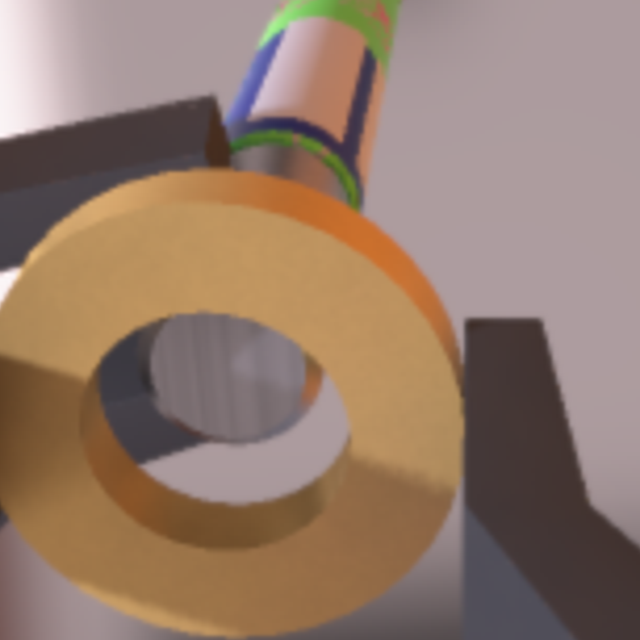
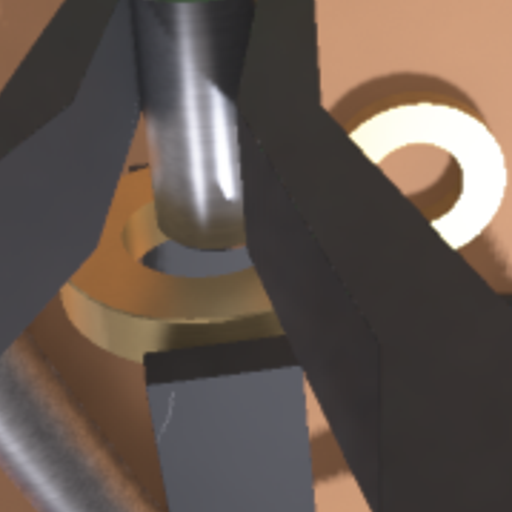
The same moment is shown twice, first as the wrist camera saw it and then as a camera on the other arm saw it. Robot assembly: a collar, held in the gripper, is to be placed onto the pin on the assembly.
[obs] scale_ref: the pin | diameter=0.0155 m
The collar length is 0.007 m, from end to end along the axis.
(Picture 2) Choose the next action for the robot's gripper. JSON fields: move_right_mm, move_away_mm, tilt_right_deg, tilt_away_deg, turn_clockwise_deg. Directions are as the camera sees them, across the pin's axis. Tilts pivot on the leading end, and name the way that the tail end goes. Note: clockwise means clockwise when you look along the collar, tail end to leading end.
{"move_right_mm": 1.8, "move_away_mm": 0.2, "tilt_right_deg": 1, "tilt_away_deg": 0, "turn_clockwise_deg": 0}
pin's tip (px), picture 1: [227, 370]
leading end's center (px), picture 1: [226, 392]
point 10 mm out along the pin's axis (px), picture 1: [209, 430]
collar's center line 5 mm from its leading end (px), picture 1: [217, 423]
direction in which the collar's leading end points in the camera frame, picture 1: [-0.01, -0.47, 0.88]
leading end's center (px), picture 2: [204, 229]
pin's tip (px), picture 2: [218, 224]
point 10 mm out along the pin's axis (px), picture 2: [225, 287]
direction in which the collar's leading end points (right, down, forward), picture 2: [-0.01, -0.93, -0.37]
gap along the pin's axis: 0.5 mm
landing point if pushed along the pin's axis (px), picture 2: [204, 226]
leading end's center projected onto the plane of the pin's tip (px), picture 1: [227, 390]
